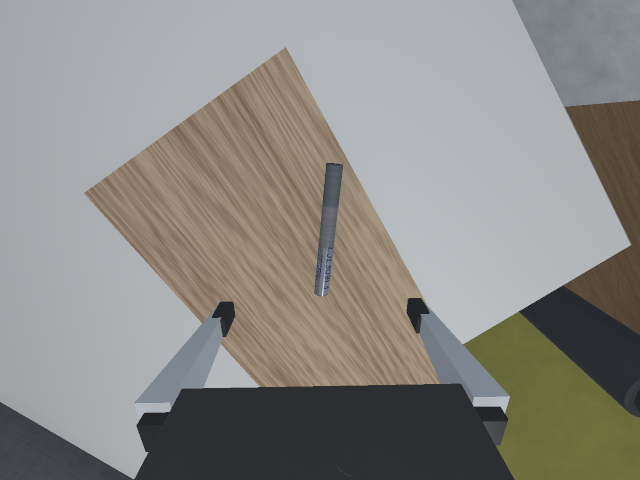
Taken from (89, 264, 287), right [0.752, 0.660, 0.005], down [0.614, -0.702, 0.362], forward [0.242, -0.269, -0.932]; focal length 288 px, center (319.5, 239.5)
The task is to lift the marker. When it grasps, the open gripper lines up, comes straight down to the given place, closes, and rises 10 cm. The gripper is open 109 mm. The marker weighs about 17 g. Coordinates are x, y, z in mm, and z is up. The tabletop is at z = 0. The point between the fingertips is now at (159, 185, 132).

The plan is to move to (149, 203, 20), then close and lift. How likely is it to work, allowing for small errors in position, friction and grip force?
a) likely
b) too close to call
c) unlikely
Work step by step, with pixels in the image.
Open fingertips: (267, 223) and (379, 221)
Their height above the table: 20 mm
Way in: clear.
Between the pads: nothing. They close 4 mm short of it.
Answer: c
